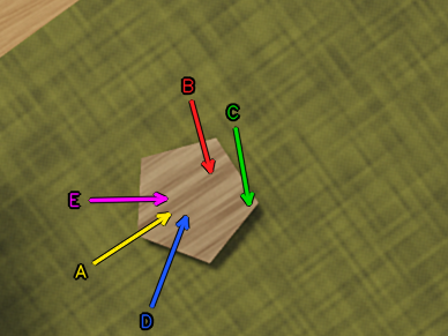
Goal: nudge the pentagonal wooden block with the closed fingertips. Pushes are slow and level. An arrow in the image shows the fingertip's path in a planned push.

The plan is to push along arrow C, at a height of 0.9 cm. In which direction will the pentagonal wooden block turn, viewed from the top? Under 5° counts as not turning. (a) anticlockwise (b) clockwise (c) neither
b
